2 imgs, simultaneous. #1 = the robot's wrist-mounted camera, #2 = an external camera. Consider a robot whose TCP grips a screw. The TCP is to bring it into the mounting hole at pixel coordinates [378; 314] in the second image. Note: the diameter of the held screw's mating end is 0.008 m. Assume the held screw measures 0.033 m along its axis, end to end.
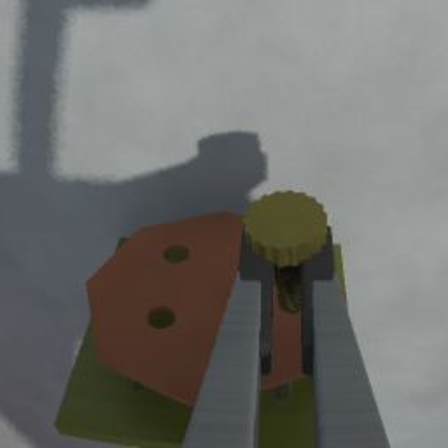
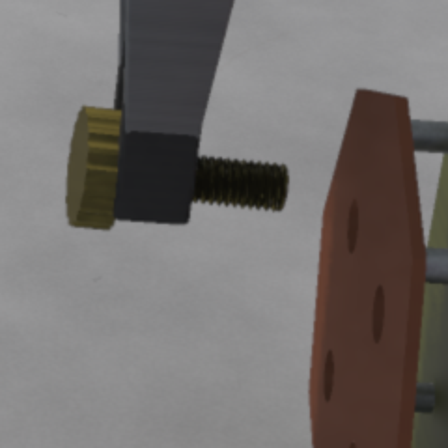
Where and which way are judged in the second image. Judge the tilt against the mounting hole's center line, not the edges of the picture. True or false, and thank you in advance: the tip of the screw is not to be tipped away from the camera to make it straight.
True

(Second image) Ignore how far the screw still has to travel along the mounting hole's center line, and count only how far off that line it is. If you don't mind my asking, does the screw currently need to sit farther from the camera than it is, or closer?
closer

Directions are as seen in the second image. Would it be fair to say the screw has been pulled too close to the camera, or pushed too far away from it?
pushed

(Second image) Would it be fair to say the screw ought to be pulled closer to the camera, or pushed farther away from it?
pulled

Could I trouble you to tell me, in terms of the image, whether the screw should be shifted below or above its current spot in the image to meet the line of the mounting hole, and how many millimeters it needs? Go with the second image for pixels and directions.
Below, 18.1 mm

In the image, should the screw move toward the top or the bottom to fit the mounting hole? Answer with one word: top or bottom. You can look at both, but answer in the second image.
bottom

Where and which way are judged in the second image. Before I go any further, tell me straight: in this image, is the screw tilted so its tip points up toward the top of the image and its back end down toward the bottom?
No
